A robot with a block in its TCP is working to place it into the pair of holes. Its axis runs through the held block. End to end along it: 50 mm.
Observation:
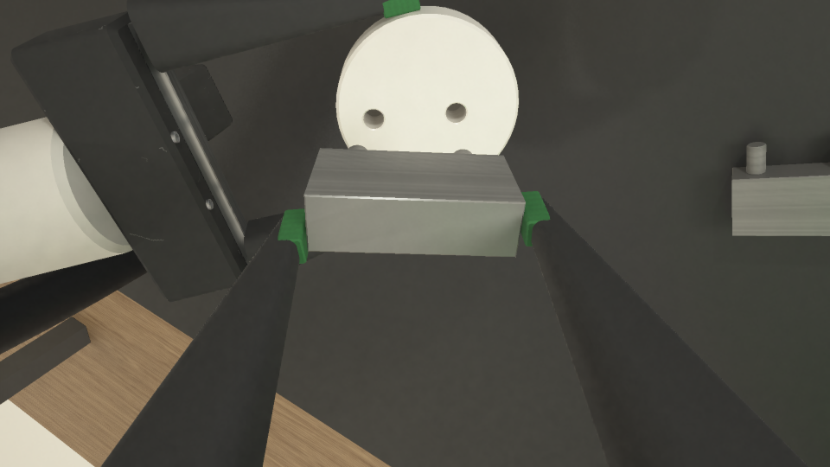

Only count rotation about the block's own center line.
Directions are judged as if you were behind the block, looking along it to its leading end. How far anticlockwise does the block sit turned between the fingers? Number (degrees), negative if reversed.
-7
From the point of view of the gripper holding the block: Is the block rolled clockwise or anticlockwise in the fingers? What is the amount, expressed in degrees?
clockwise, 7 degrees
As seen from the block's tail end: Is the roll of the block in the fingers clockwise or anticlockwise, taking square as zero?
clockwise
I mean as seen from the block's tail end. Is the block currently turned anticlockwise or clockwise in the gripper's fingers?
clockwise
